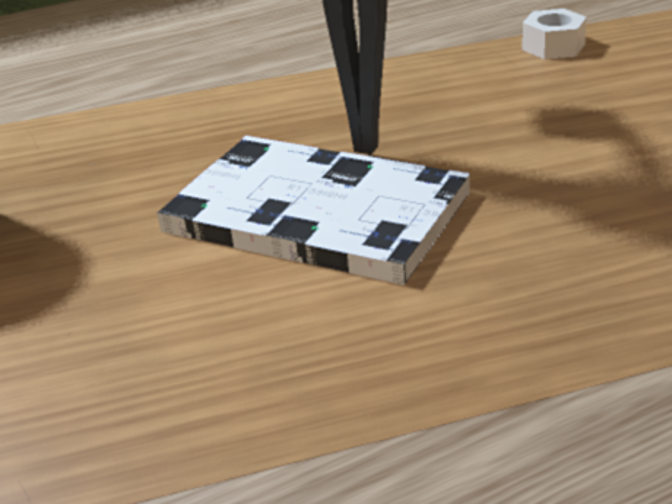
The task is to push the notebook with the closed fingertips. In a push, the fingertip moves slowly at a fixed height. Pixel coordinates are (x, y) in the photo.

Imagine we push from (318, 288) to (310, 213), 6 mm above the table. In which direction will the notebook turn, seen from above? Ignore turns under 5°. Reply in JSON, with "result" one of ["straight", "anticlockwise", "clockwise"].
{"result": "straight"}
